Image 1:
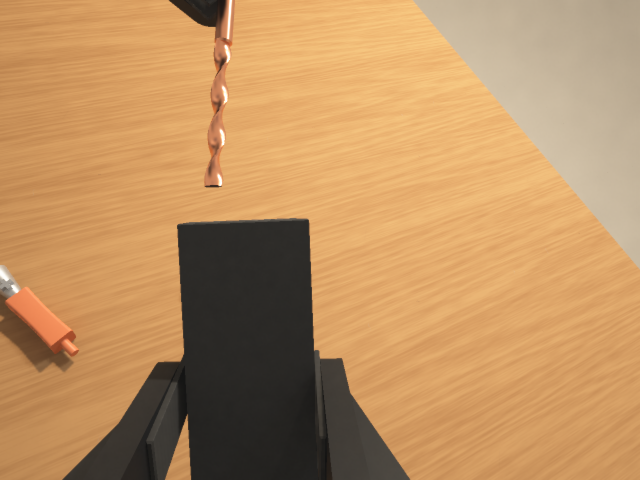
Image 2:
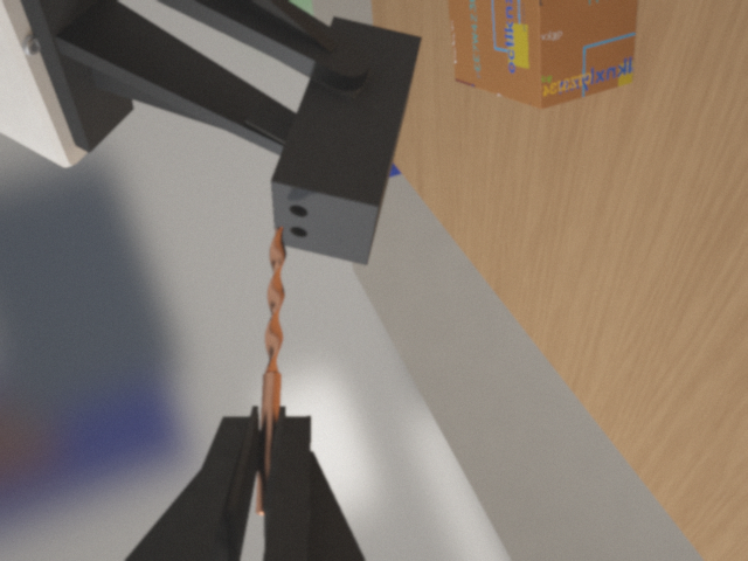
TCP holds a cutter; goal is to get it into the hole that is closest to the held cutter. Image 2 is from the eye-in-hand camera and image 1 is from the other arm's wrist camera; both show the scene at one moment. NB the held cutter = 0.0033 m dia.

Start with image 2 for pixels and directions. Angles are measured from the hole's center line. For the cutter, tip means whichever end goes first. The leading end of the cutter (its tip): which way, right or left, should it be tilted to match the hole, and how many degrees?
Right, 14.7°
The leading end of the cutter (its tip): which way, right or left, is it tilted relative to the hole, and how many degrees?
Left, 14.7°
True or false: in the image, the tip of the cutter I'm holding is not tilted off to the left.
False
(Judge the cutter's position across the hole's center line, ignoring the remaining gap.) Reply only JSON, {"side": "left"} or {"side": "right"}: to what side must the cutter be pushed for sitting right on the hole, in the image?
{"side": "right"}
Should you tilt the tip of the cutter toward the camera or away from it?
away
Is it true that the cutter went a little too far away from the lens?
No
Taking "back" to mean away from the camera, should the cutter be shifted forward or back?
back
